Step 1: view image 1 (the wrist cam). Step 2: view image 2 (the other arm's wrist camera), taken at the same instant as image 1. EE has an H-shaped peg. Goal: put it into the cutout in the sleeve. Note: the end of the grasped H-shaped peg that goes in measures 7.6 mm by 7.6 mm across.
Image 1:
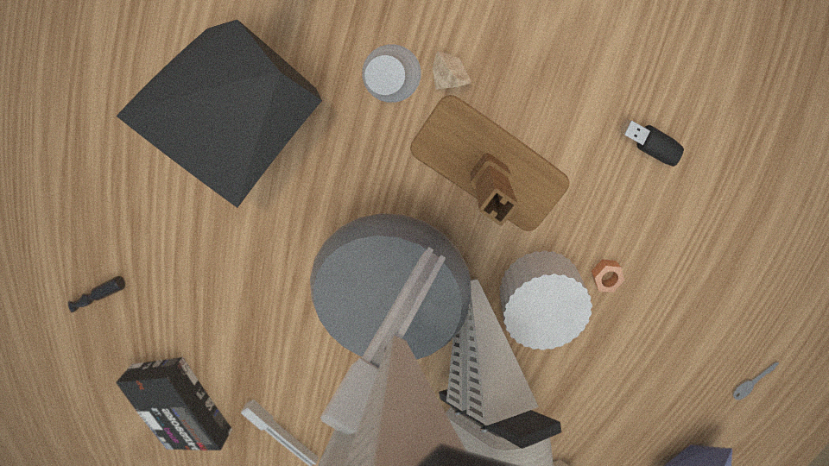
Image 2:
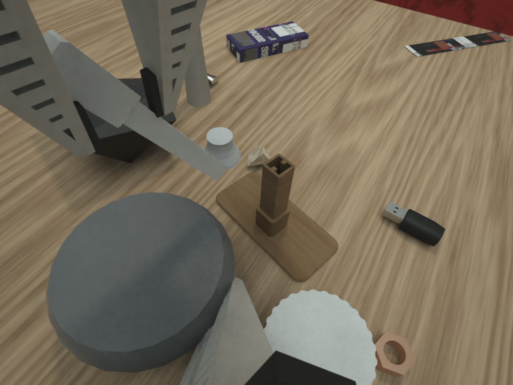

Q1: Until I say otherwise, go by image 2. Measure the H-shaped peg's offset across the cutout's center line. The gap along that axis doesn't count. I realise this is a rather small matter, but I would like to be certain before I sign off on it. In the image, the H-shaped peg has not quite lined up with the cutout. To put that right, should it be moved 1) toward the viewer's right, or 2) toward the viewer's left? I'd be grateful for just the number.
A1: 1
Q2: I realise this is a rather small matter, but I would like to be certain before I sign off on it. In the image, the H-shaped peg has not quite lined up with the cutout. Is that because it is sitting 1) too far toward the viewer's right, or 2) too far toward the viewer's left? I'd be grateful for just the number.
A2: 2
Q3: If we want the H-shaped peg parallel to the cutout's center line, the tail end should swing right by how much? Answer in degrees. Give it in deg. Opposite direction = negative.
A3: 26
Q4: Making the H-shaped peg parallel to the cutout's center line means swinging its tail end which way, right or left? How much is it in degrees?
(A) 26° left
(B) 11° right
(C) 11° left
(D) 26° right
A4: D
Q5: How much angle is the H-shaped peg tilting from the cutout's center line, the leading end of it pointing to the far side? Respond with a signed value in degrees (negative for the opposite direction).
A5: 19
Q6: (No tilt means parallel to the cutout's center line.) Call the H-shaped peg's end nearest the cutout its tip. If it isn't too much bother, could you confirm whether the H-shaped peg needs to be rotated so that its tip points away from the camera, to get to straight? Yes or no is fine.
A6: No
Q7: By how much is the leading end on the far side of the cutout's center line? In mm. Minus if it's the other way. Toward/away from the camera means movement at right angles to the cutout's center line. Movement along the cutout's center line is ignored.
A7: -11.0
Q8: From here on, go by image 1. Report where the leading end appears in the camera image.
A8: x=433, y=256
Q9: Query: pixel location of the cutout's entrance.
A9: x=498, y=207
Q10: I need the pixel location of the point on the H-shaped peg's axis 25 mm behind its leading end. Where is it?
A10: x=405, y=307
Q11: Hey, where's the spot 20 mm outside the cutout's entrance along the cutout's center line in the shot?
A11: x=503, y=227
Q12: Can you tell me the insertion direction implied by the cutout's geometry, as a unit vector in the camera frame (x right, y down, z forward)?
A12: [0.09, -0.39, 0.92]
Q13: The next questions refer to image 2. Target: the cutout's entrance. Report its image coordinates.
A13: x=278, y=165
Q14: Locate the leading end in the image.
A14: x=216, y=169
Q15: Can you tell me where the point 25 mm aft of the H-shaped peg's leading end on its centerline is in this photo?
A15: x=180, y=145
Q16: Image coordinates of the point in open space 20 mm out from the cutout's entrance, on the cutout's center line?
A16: x=283, y=133
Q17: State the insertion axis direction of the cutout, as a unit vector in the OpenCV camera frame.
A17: [-0.03, 0.60, 0.80]
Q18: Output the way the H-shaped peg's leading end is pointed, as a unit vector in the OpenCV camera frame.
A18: [0.41, 0.29, 0.87]
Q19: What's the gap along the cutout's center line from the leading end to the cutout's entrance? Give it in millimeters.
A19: 8.5 mm
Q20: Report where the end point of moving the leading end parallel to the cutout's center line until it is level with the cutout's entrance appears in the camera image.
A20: x=217, y=181
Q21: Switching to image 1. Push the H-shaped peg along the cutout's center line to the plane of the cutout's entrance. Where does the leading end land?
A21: x=434, y=247
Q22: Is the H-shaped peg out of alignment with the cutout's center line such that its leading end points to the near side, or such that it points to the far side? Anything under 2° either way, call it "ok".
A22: near side
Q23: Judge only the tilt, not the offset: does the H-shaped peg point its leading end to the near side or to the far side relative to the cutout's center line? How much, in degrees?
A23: 23° to the near side
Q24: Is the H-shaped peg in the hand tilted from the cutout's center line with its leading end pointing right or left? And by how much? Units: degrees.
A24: 22° right
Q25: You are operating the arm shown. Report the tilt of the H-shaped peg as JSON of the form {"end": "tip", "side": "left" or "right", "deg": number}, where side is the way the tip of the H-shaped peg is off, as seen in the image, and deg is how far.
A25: {"end": "tip", "side": "right", "deg": 22}
